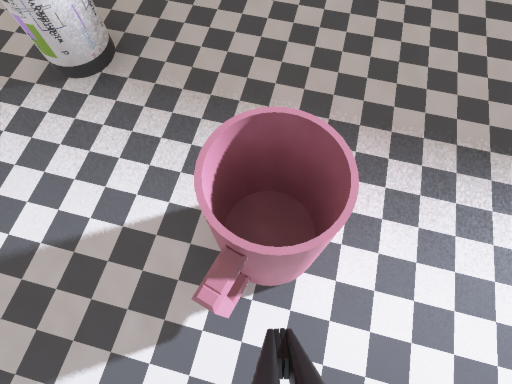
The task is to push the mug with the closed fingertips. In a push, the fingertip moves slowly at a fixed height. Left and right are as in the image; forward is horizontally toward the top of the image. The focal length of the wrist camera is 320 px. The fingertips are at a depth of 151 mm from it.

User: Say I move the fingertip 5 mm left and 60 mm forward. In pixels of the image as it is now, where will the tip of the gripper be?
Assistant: (267, 215)

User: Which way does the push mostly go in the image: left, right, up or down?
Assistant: up

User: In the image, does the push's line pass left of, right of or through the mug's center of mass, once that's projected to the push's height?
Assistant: Through it

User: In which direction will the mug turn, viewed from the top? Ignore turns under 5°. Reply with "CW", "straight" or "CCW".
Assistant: straight

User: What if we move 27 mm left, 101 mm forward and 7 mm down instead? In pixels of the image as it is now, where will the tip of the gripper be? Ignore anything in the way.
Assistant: (231, 156)

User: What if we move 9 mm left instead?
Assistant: (261, 336)

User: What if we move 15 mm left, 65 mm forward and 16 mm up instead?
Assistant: (248, 196)

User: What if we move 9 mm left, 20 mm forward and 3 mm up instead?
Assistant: (260, 293)

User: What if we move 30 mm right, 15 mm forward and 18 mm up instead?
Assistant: (349, 300)

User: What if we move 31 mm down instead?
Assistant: (276, 335)
